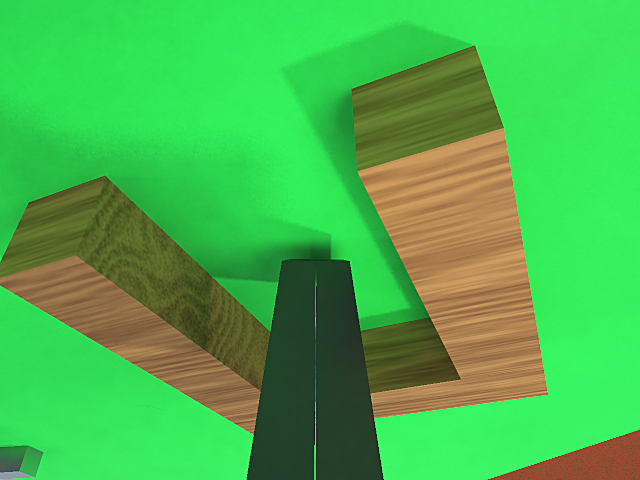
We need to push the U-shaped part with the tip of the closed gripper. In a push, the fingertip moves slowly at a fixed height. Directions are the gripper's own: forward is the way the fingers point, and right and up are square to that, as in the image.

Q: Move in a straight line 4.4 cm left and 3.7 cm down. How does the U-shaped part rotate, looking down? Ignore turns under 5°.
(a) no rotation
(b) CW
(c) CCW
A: c

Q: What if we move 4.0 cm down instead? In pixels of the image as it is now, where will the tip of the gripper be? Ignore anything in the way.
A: (315, 358)

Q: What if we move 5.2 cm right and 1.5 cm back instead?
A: (577, 342)
